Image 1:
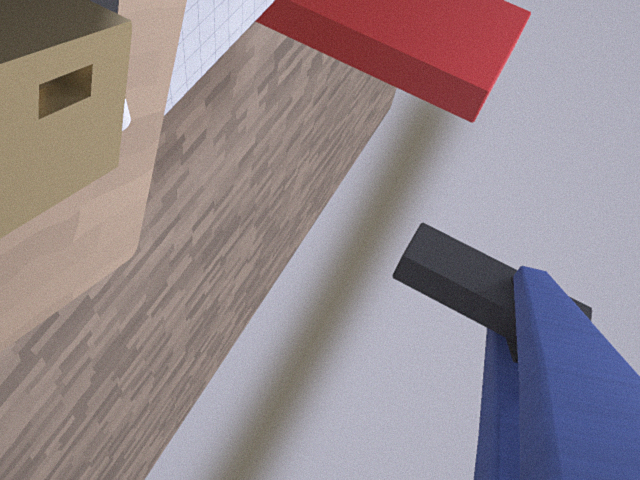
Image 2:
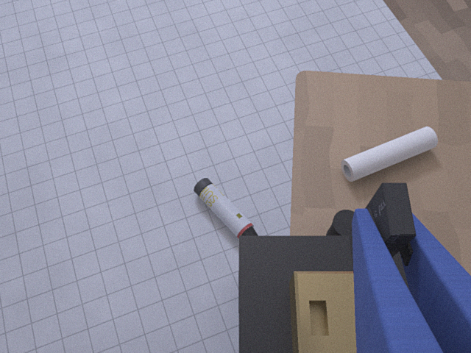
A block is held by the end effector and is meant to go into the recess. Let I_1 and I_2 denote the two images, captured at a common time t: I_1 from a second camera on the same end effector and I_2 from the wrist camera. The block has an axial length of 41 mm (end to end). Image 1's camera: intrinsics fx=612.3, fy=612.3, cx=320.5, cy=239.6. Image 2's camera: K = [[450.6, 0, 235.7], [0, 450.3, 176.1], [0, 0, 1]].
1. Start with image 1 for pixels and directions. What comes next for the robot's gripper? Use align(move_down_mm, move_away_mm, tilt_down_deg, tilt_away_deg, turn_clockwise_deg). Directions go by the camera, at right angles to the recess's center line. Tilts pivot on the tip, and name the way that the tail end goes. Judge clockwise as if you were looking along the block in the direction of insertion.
align(3.4, -6.2, 0, 0, 0)
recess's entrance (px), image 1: (66, 90)
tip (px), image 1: (406, 248)
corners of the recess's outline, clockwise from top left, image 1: (38, 84), (92, 63), (90, 96), (38, 119)
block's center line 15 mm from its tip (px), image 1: (469, 280)
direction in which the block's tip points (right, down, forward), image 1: [-0.87, -0.46, 0.16]
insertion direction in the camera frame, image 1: [-0.88, -0.46, 0.15]
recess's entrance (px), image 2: (318, 317)
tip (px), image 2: (360, 253)
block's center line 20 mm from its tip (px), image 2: (376, 234)
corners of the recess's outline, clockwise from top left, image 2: (309, 300), (326, 300), (329, 335), (311, 335)
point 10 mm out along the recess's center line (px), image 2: (322, 314)
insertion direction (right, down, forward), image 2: [0.00, 0.45, 0.89]
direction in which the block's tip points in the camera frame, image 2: [0.00, 0.45, 0.90]
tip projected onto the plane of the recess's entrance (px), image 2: (319, 303)
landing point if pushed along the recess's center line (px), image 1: (87, 85)

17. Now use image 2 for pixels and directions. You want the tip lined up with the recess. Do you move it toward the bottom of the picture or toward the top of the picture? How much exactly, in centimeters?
down, 0.70 cm
